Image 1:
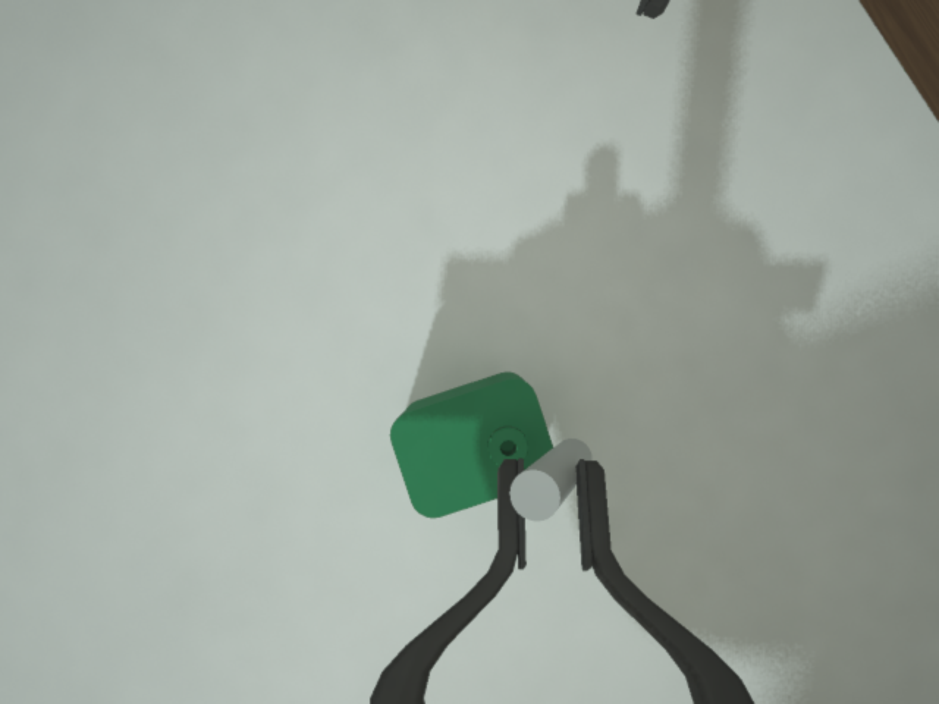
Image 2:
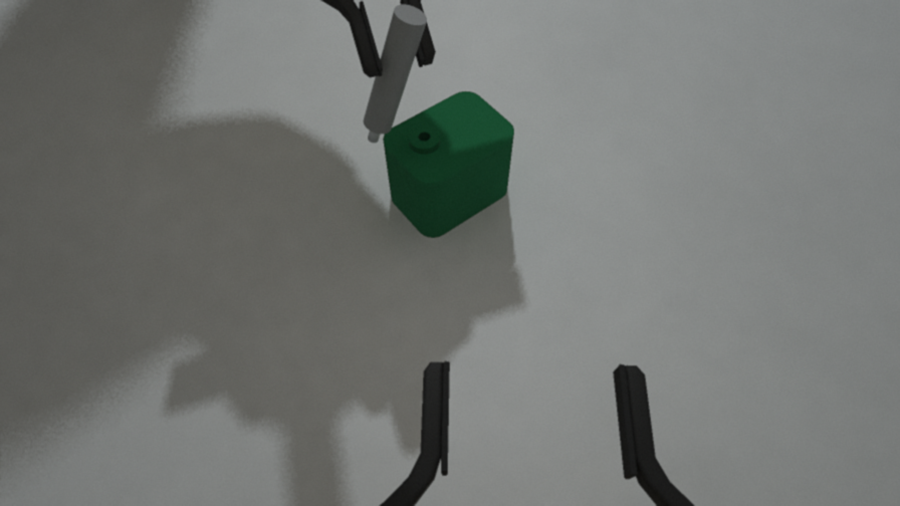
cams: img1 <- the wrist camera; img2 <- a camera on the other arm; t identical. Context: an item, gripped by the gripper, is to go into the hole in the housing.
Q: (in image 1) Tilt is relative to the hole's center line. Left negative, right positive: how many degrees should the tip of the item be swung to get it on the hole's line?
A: -19.6°
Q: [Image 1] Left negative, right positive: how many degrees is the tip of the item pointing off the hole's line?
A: 19.6°
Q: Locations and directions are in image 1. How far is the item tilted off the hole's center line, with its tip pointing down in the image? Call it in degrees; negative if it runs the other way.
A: +1.0
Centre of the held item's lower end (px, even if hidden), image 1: (577, 452)
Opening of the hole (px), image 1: (508, 448)
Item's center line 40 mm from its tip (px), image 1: (543, 486)
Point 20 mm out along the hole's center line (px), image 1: (513, 464)
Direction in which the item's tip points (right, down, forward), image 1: [0.34, -0.01, 0.94]
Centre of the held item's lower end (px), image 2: (372, 139)
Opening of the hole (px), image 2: (424, 136)
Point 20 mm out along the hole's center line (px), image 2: (421, 92)
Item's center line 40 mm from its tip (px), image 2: (403, 38)
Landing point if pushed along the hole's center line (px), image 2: (374, 148)
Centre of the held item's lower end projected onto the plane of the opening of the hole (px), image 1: (574, 449)
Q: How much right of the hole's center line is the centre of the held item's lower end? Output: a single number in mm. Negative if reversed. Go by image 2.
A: -17.7
